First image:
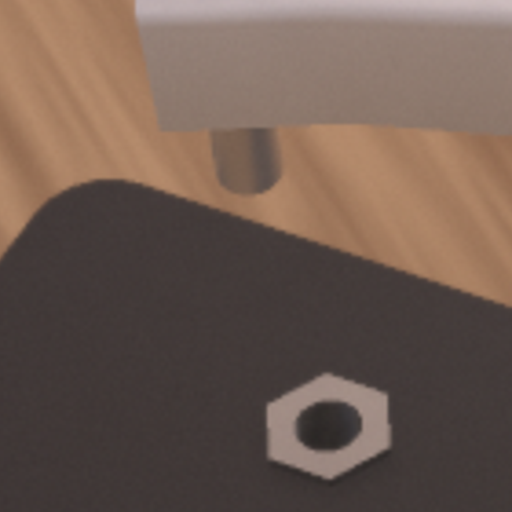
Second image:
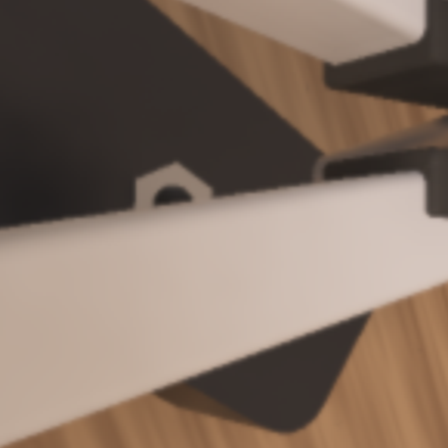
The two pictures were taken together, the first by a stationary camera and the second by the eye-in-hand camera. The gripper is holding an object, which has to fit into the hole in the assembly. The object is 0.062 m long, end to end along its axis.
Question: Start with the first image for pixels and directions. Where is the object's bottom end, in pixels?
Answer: (249, 168)
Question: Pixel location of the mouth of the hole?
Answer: (328, 425)
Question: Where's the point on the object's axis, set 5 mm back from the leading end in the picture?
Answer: (244, 138)
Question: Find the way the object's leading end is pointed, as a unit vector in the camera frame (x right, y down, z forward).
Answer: [-0.03, 0.55, 0.83]
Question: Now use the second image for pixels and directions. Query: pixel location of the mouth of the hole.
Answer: (174, 206)
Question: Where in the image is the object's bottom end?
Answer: (334, 178)
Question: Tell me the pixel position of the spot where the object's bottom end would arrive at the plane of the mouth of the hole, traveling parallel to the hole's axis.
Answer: (191, 195)
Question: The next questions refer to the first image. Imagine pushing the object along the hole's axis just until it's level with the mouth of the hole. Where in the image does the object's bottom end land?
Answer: (301, 443)
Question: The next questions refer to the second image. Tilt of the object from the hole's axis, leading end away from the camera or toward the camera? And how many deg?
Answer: 0 deg
